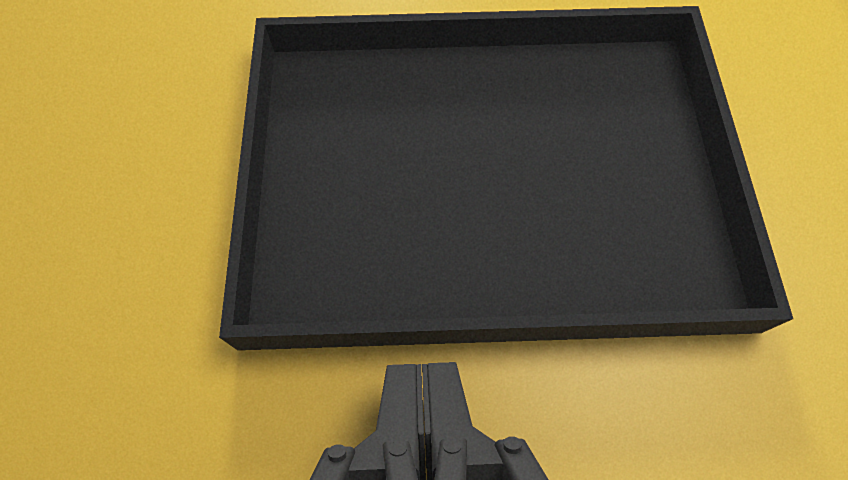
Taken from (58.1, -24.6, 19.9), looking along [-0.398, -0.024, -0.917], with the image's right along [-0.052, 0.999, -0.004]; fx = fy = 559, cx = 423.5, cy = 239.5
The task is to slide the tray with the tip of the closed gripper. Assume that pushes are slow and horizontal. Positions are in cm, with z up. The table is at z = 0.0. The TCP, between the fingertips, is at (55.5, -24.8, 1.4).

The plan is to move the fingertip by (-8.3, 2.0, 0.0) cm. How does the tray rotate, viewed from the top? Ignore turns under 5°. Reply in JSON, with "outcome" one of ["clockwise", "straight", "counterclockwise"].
{"outcome": "straight"}

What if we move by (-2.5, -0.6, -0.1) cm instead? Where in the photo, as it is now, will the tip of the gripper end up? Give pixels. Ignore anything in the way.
(410, 318)

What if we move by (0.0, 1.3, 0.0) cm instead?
(464, 395)

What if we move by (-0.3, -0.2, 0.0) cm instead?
(417, 384)
